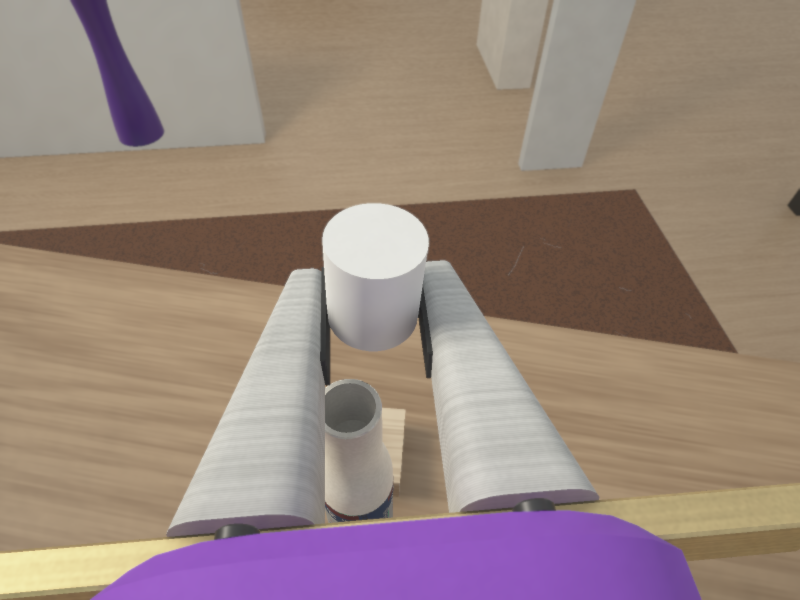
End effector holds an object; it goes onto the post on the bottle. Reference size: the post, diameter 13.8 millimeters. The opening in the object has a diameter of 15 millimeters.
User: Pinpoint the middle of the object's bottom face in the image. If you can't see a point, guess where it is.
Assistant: (372, 314)

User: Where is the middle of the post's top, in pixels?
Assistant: (348, 407)

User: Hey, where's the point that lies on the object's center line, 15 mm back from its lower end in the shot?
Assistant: (374, 264)

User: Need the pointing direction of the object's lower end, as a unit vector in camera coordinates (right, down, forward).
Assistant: [-0.06, 0.63, 0.78]

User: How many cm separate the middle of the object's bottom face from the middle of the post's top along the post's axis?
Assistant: 1.31 cm

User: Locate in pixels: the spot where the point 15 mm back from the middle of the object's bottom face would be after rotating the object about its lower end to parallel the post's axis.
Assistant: (371, 262)

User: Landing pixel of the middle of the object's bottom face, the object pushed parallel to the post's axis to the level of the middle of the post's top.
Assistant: (374, 351)

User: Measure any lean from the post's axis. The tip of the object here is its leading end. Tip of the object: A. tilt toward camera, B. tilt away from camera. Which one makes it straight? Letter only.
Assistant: A

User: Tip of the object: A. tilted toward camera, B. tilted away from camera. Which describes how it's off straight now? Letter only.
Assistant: B

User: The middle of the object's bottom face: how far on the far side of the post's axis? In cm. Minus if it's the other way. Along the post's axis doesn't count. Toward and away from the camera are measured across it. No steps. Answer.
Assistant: 1.32

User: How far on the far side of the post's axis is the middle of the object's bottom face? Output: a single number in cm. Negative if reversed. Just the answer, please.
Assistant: 1.32

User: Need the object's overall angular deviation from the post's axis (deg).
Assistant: 3
